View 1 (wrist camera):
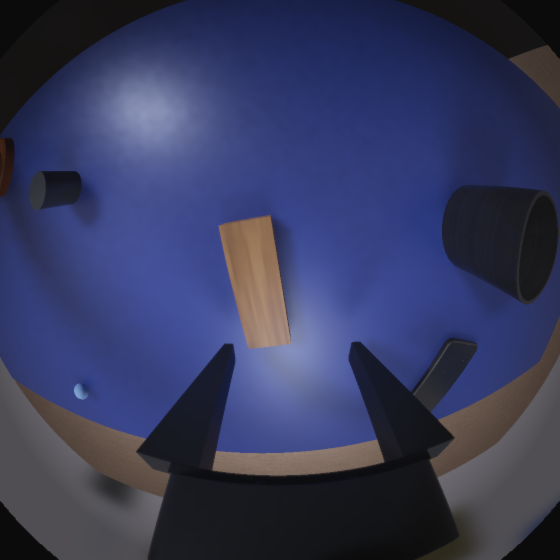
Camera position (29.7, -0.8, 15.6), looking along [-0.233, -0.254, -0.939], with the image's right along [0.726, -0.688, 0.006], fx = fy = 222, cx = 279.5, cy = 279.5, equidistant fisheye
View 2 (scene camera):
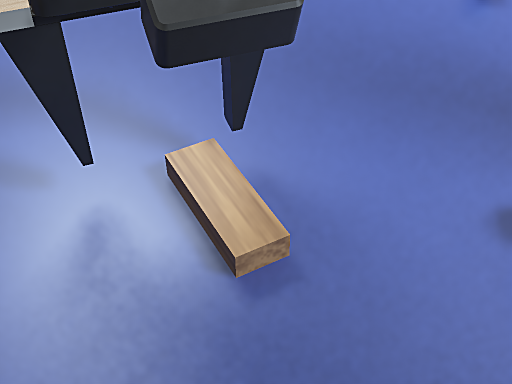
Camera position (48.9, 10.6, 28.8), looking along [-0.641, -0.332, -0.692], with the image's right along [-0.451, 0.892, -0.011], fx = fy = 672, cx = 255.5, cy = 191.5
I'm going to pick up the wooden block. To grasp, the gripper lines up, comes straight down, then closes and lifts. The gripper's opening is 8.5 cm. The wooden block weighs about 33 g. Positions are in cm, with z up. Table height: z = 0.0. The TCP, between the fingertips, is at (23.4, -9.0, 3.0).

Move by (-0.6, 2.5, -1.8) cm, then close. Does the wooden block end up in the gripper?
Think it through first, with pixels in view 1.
Open fingertips: (209, 321) and (319, 322)
Their height above the table: 1.2 cm
Way in: clear.
The fingers overlap it by 0.5 cm from their tips.
Width at the pads: 3.6 cm
Once gripped, the pads press on it about 5° from head-on.
Weight: about 33 g
Center of mass: (258, 286), 2.9 cm horizontally from the middle of where it's gripped
The pads can hold that.
Answer: Yes.

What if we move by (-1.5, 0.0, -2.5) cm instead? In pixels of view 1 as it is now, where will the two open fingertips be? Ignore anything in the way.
(228, 342) and (328, 342)

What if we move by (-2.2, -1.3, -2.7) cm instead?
(234, 354) and (329, 353)

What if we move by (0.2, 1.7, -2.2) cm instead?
(224, 320) and (332, 320)

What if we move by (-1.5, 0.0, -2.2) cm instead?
(227, 345) and (328, 344)

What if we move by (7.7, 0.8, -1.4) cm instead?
(306, 268) and (415, 269)
